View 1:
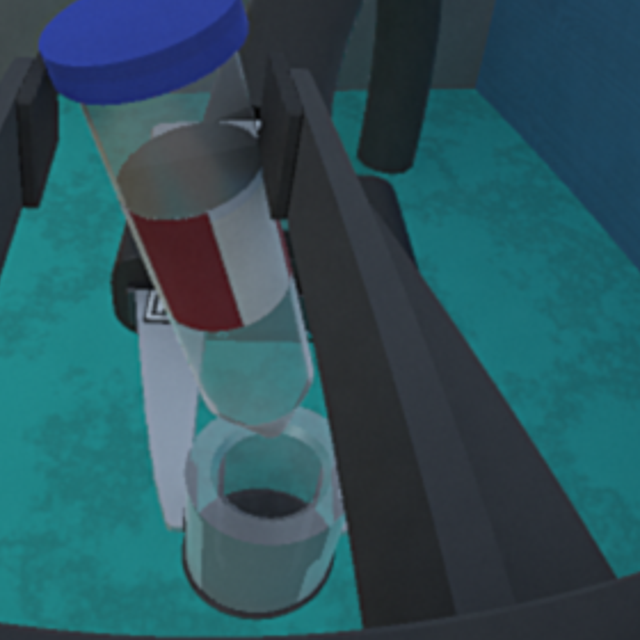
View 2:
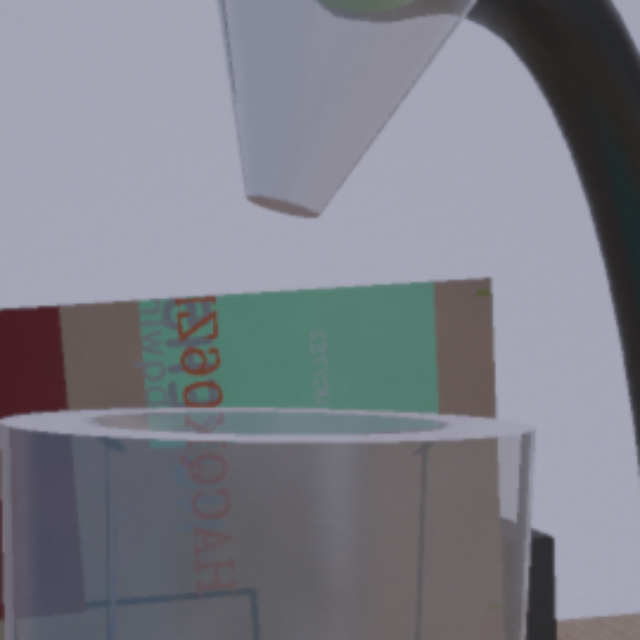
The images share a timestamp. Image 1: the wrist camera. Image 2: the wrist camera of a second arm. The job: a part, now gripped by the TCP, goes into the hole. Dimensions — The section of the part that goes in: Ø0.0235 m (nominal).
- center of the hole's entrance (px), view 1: (271, 469)
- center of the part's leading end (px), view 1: (272, 427)
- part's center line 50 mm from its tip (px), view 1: (227, 287)
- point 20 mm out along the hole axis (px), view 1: (278, 424)
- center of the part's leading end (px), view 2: (282, 206)
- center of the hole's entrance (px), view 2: (266, 421)
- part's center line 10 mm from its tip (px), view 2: (314, 77)
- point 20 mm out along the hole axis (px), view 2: (270, 165)
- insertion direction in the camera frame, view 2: [-0.01, 0.98, 0.18]
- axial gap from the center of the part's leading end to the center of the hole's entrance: 16.7 mm
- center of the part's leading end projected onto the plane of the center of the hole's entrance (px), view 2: (278, 422)
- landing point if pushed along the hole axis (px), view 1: (267, 464)

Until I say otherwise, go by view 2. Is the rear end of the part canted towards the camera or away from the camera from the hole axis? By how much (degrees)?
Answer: away, 4 deg

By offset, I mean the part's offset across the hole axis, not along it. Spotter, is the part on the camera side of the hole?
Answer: Yes

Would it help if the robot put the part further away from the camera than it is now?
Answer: Yes

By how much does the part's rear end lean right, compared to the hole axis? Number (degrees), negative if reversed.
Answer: 13
